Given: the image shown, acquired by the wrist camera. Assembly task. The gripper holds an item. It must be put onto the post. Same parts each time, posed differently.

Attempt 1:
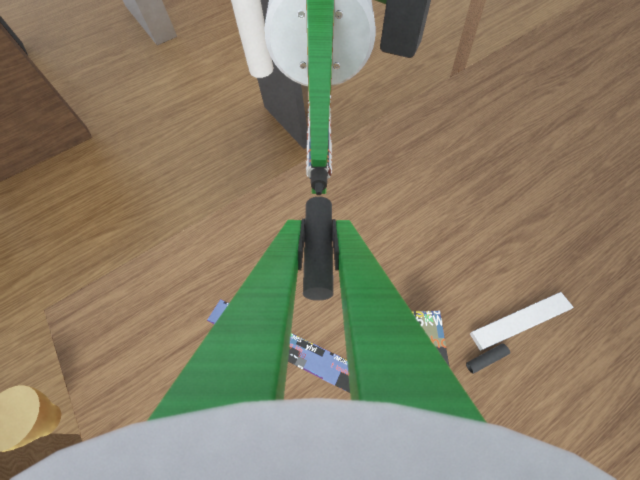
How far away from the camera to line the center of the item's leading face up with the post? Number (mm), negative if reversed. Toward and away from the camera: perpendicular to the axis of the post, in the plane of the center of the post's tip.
0.0
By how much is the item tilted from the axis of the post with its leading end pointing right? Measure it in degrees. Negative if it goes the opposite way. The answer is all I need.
0.0
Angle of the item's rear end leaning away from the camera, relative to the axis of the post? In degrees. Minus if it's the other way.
0.0
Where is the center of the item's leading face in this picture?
(318,204)
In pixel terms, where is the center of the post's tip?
(318,193)
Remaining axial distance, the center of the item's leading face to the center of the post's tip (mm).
6.4 mm

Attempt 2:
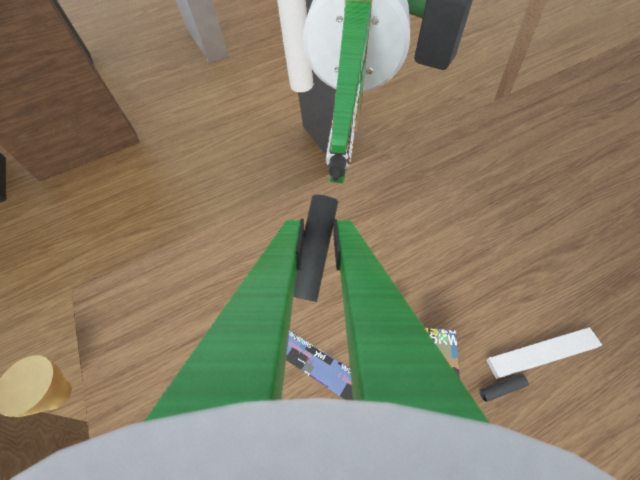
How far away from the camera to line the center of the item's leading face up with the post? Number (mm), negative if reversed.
2.7
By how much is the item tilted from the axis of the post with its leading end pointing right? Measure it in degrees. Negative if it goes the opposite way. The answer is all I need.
3.3
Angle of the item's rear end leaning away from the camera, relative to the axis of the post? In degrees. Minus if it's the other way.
29.9
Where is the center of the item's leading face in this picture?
(325,198)
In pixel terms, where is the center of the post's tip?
(335,179)
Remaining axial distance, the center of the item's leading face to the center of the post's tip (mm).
16.1 mm

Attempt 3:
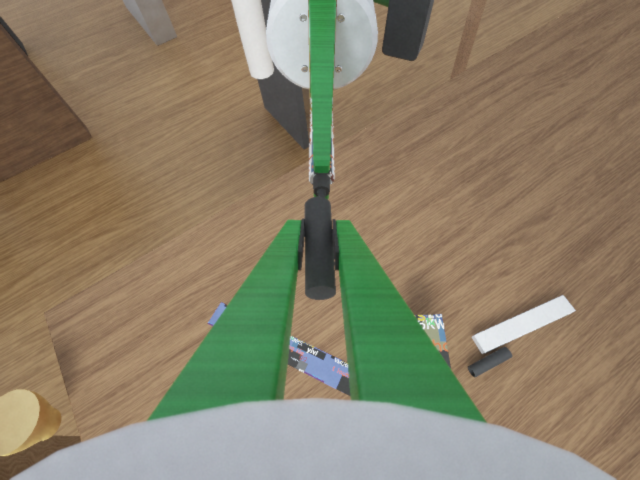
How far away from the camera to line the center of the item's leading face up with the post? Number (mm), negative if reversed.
0.1
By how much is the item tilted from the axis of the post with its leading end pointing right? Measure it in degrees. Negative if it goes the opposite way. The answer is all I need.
-1.9
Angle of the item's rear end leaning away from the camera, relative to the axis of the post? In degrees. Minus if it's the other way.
-1.5
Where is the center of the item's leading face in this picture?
(317,204)
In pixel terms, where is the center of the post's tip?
(321,200)
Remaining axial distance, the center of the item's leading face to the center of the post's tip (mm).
2.9 mm

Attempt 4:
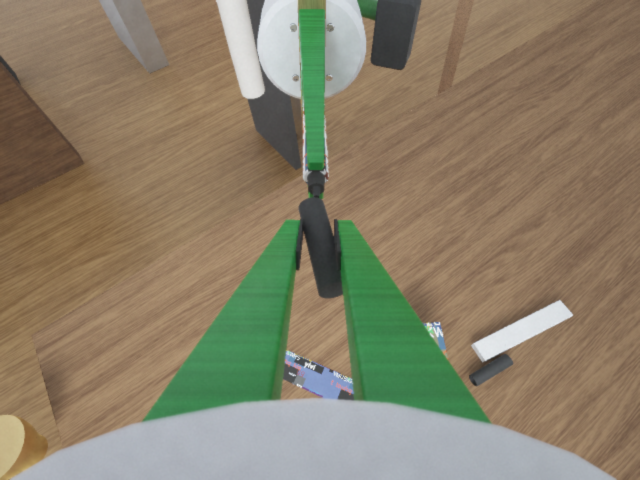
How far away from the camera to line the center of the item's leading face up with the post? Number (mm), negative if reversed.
-1.9
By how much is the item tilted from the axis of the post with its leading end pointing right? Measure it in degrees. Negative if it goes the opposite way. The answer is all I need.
-10.4
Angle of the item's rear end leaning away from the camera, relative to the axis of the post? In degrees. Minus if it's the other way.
0.3
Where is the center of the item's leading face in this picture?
(311,206)
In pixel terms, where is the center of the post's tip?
(316,197)
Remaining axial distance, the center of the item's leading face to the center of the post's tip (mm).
3.7 mm

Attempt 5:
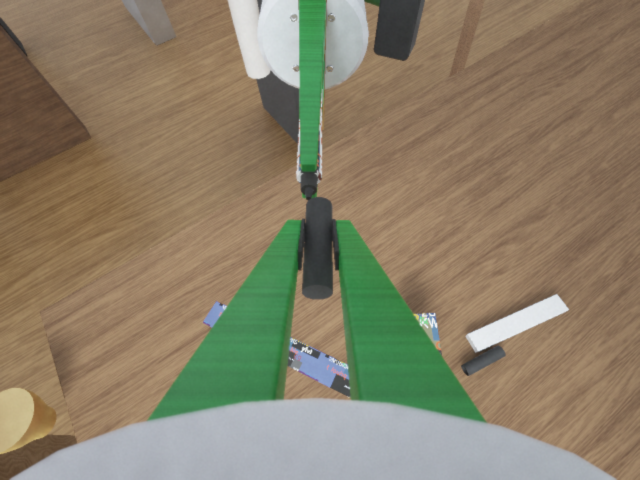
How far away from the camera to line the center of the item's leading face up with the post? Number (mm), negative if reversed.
0.6
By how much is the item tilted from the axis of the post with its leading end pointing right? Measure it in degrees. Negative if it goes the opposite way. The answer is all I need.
0.6
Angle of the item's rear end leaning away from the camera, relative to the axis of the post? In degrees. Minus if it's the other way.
-2.6
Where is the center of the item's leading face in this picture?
(319,205)
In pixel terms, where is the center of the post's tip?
(308,198)
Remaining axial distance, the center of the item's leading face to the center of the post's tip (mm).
4.4 mm

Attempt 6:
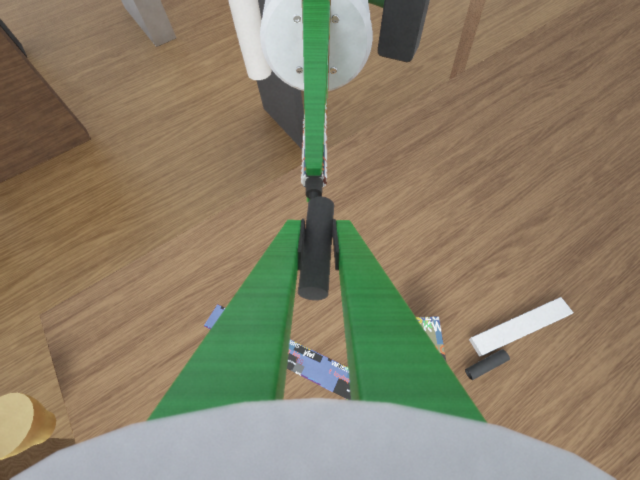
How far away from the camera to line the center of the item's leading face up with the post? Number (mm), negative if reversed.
-0.4
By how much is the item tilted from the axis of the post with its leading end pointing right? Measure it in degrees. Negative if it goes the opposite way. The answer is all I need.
4.1
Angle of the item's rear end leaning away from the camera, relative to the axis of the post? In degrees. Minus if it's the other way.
0.0
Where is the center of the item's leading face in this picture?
(321,204)
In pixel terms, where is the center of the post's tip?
(313,203)
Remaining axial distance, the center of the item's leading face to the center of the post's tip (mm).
0.6 mm

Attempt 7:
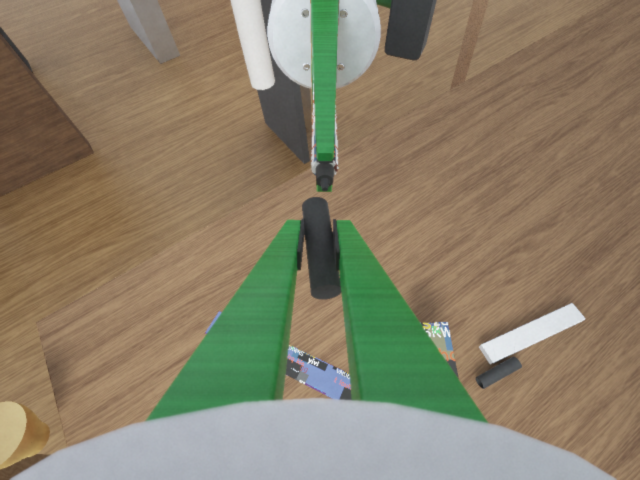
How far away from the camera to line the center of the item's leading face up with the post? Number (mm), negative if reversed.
-9.3
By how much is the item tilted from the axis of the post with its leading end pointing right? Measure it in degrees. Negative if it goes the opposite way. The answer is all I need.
-6.4
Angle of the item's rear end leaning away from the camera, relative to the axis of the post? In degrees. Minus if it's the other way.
0.2
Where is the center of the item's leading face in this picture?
(314,205)
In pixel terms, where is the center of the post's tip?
(324,189)
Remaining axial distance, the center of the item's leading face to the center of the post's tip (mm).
1.0 mm
